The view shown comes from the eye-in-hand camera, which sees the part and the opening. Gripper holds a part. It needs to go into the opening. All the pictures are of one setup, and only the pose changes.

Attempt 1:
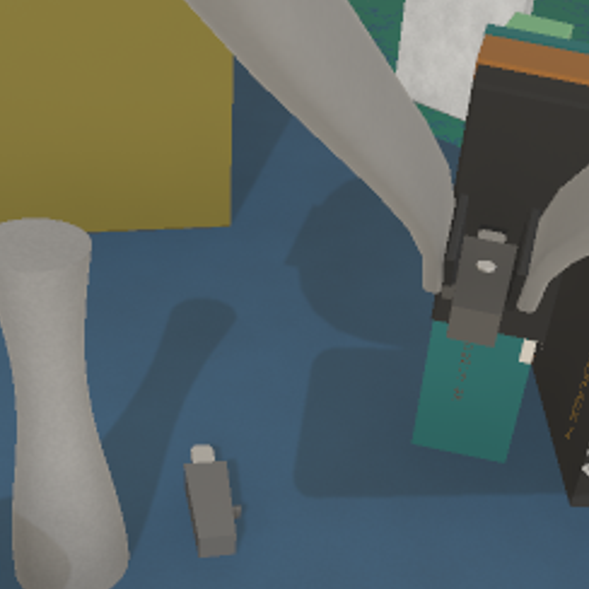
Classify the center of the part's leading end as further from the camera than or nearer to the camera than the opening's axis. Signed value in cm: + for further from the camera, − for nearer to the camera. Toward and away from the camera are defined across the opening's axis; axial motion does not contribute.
0.0
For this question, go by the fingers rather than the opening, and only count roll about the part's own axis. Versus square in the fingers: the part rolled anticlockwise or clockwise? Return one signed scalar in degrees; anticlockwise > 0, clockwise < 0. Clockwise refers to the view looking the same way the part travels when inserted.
0.0
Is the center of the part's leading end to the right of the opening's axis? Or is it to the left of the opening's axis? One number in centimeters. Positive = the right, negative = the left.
0.0
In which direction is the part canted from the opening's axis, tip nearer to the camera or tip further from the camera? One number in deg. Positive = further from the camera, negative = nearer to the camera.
0.0
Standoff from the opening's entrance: 0.1 cm

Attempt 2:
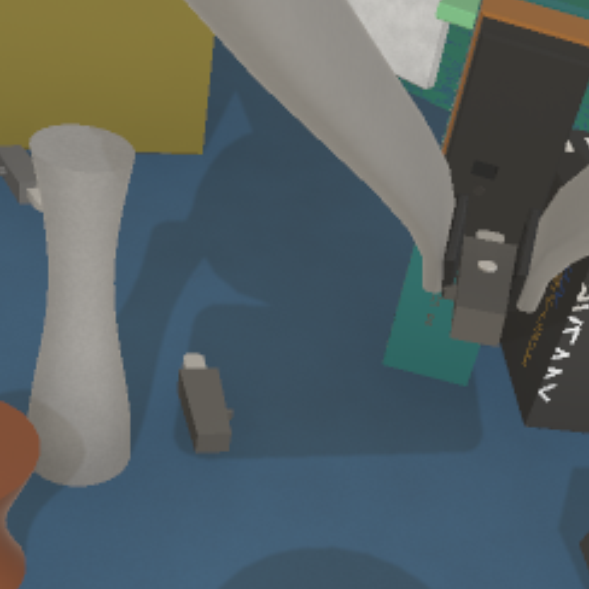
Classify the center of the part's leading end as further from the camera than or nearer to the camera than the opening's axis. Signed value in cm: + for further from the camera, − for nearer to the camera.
0.0
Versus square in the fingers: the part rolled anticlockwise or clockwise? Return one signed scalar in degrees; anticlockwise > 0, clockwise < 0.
0.0
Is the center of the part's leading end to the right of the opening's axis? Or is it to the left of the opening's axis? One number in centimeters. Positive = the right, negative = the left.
+0.2
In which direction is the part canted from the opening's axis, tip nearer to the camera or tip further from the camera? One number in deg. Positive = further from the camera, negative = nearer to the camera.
+2.0
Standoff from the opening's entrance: 2.7 cm

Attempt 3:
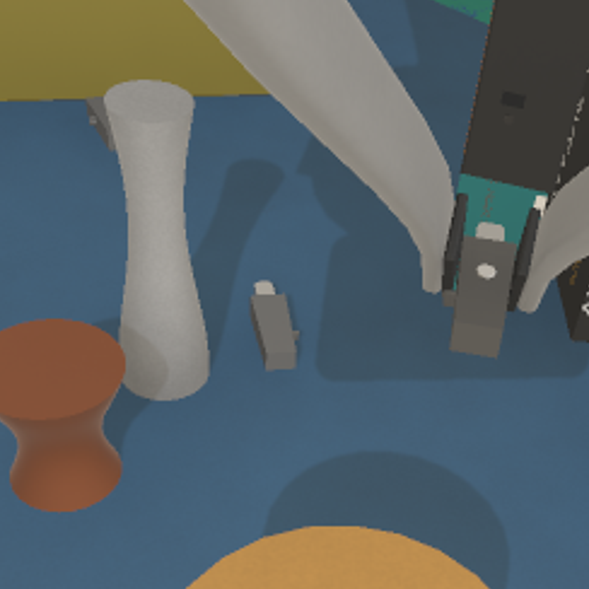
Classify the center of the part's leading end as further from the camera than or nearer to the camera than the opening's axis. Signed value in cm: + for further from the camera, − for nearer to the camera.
-0.1
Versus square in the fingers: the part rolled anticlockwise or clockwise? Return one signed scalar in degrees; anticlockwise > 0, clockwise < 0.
+1.1
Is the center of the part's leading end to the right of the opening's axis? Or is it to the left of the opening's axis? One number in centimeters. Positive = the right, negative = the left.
+0.1
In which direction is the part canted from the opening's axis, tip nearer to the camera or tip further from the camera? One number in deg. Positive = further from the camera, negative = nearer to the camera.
-0.2
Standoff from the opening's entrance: 5.0 cm

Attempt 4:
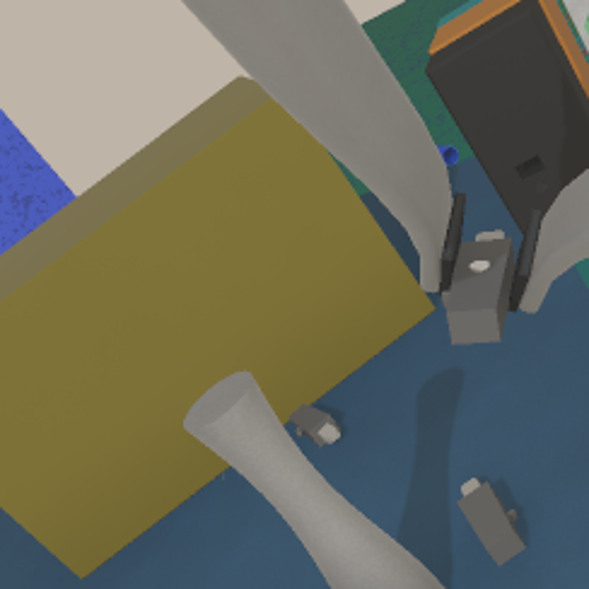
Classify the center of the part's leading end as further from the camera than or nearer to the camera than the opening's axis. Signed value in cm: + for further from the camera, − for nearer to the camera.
+0.4
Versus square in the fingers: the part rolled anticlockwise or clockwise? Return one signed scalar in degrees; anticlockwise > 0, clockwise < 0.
+18.3
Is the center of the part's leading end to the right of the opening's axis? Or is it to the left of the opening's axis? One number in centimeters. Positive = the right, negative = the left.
-0.5
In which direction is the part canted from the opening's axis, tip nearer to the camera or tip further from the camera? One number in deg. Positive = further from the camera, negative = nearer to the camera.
+1.5
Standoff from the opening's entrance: 2.0 cm

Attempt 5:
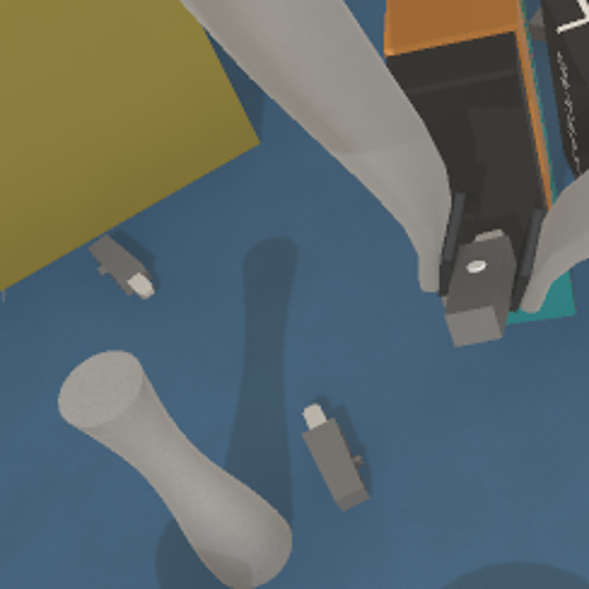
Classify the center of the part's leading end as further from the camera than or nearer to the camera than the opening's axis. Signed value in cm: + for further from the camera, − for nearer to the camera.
-0.2
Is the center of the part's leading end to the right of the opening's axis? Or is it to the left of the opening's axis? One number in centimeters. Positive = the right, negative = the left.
+0.5
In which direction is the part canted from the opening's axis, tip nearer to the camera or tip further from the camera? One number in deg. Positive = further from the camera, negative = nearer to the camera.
+21.0
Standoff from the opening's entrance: 1.1 cm

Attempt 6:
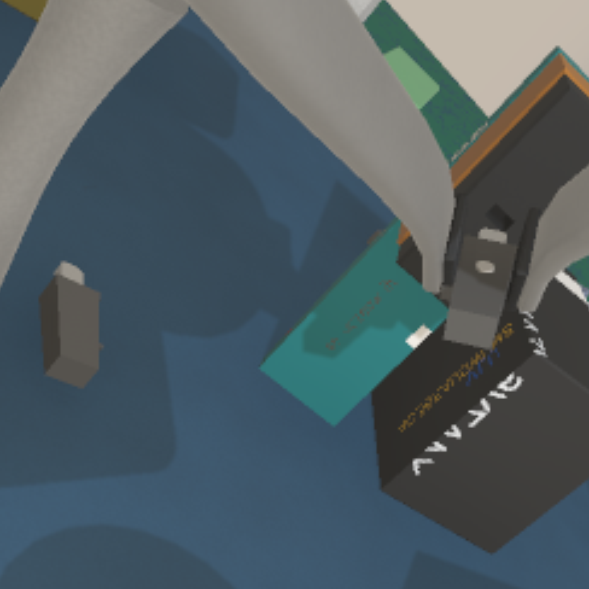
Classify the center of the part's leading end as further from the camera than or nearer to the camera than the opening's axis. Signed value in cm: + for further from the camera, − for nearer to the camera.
-0.1
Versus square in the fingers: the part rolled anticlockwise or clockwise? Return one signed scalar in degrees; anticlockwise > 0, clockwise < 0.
0.0
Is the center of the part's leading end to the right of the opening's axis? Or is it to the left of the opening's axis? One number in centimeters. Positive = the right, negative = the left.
-0.1
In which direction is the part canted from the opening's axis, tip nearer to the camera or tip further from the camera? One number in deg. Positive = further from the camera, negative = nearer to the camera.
-6.6
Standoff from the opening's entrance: 1.1 cm
